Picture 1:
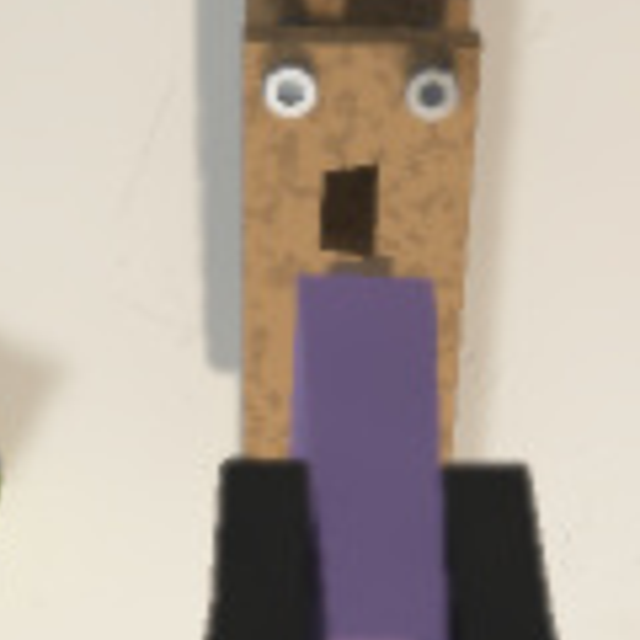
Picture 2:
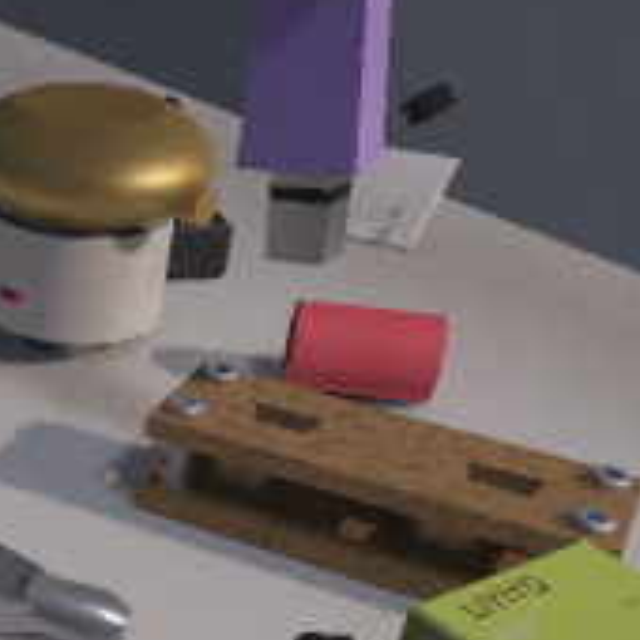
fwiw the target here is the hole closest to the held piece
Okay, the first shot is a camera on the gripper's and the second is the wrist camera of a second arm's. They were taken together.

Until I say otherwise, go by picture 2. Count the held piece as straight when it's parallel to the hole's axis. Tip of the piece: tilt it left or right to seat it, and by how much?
Left by 6°
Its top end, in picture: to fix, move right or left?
right
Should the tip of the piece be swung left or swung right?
It should be swung left.
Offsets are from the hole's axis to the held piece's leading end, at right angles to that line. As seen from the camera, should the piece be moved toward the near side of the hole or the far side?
near
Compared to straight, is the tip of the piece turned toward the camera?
Yes
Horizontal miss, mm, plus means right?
-3.2 mm
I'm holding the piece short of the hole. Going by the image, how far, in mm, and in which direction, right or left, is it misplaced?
3.2 mm, left
